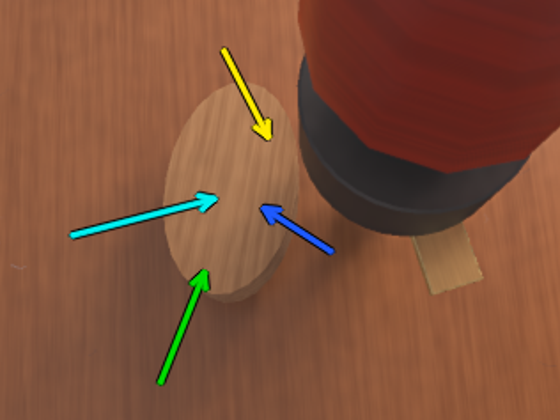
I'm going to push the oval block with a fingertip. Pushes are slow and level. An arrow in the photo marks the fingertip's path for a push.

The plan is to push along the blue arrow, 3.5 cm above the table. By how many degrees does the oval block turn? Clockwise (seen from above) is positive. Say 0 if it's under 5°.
0
